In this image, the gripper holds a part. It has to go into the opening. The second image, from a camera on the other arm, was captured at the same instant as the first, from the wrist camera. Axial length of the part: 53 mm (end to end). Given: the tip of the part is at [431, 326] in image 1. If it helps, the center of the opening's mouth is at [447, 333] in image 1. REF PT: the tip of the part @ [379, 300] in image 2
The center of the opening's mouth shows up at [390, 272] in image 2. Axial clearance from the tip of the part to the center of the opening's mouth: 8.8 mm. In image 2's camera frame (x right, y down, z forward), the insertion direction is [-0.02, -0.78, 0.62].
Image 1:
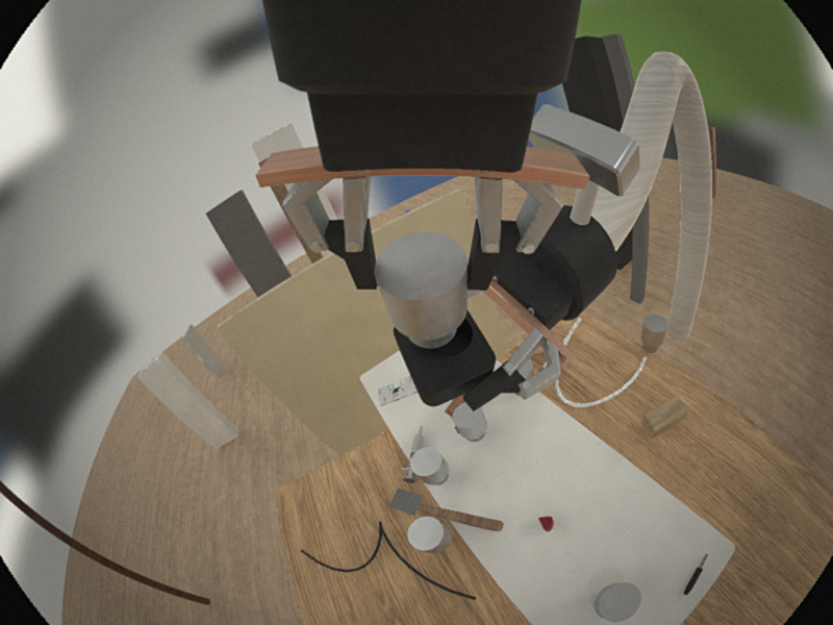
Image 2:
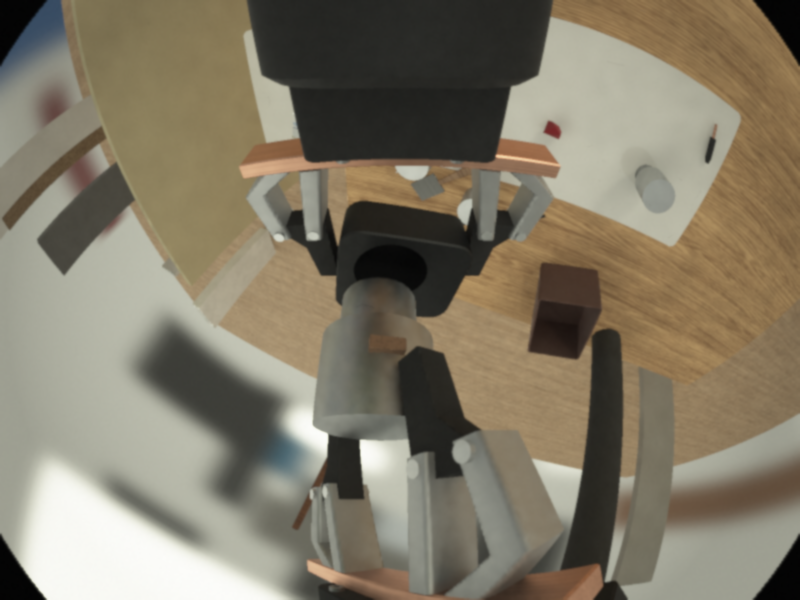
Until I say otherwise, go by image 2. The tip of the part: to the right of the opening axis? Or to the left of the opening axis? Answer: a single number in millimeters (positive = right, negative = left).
-4.6
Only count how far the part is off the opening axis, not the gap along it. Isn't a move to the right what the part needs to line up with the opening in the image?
Yes
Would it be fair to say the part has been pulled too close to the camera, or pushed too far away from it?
pushed
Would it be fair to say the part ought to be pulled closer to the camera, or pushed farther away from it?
pulled
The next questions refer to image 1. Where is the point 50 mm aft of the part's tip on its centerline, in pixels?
[420, 266]
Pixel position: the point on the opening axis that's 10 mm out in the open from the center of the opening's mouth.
[446, 324]
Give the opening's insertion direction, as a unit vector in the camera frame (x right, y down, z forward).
[0.12, 0.57, 0.82]
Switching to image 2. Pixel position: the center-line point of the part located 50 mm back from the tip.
[375, 421]
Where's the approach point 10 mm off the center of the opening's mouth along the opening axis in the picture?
[390, 291]
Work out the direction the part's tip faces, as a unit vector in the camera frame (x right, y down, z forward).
[-0.01, -0.79, 0.61]
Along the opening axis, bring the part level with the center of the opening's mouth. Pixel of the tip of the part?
[379, 284]
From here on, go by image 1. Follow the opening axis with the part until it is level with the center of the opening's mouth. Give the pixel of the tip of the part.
[432, 334]
